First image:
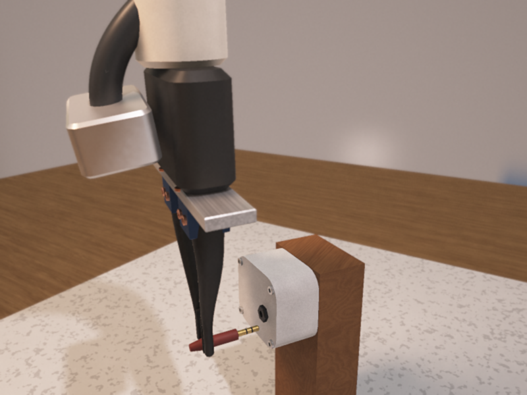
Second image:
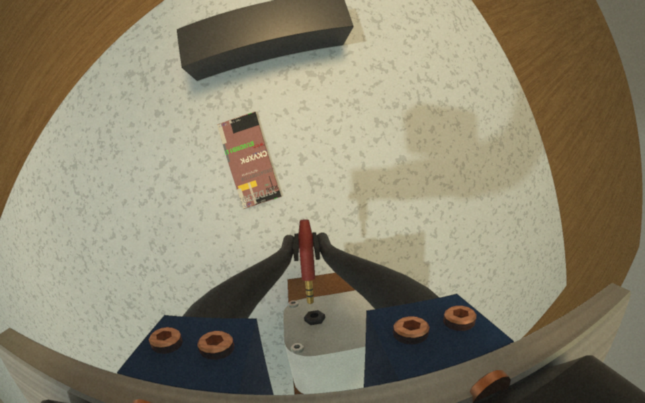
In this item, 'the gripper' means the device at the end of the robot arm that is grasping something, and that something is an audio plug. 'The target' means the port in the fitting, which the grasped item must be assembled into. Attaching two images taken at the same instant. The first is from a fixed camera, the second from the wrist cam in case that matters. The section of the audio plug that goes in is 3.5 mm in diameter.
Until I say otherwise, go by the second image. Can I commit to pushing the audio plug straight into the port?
Not yet. Swing the audio plug's rear end 3 degrees to the left and 3 degrees toward the viewer, pivoting on its leading end. Shift the audio plug 1 mm to the right and 8 mm toward the viewer. Then push it straight in.
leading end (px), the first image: (258, 327)
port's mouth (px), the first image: (261, 314)
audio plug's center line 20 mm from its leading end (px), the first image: (227, 336)
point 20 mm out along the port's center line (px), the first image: (230, 322)
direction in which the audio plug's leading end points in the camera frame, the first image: [0.91, -0.16, 0.37]
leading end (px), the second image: (310, 302)
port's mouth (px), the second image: (314, 315)
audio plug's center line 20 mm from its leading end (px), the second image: (307, 266)
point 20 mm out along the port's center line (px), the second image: (309, 279)
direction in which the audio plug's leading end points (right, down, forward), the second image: [0.05, 0.99, 0.13]
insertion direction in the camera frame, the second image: [0.09, 0.98, 0.18]
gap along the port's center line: 2 mm
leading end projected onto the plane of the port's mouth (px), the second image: (311, 306)
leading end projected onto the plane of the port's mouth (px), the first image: (261, 326)
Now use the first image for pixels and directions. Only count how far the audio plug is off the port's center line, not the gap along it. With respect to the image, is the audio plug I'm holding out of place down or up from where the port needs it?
down
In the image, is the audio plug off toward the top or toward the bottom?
Bottom
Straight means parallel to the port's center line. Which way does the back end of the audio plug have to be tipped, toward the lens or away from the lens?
Toward the lens
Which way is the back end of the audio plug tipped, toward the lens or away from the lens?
Away from the lens
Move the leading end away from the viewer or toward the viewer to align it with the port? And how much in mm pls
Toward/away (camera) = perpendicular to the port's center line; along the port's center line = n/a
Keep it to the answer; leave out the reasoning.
4 mm toward
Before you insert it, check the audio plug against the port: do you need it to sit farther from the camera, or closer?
Closer
